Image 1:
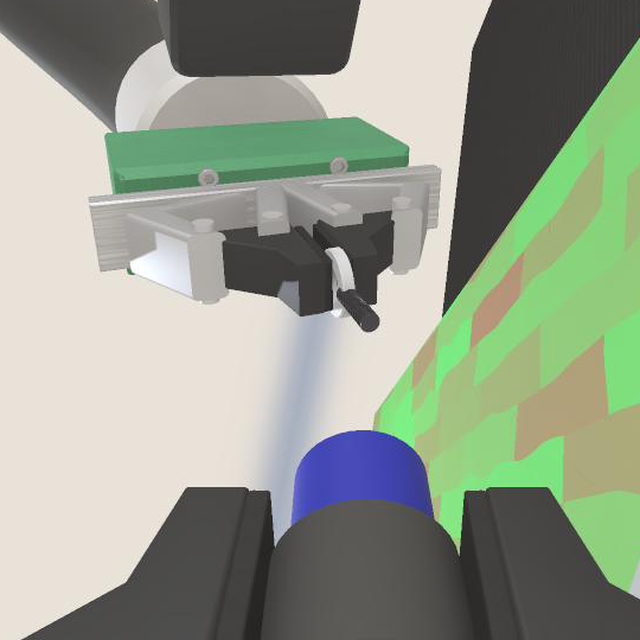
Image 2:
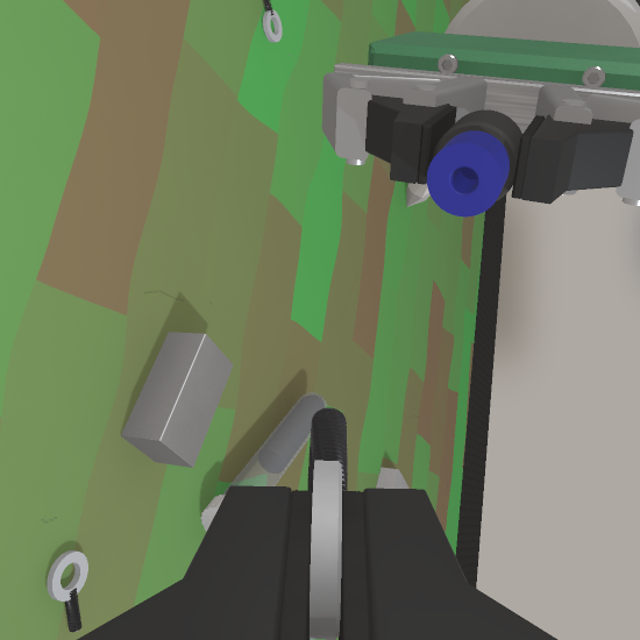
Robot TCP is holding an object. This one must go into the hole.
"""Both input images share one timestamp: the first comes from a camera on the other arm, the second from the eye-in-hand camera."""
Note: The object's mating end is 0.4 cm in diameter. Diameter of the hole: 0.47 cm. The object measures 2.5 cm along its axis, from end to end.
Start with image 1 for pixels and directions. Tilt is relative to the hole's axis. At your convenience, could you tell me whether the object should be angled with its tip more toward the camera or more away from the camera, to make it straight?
Toward
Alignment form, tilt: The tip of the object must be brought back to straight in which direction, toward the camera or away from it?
The tip must be brought back 2° toward the camera.
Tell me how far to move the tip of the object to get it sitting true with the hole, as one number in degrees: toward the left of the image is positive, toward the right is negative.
20°
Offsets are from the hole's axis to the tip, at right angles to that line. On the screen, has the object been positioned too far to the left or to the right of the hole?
It has been positioned too far to the right.
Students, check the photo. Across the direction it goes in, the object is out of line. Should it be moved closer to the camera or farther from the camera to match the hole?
Closer
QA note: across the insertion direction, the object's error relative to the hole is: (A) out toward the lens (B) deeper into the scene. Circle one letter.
B
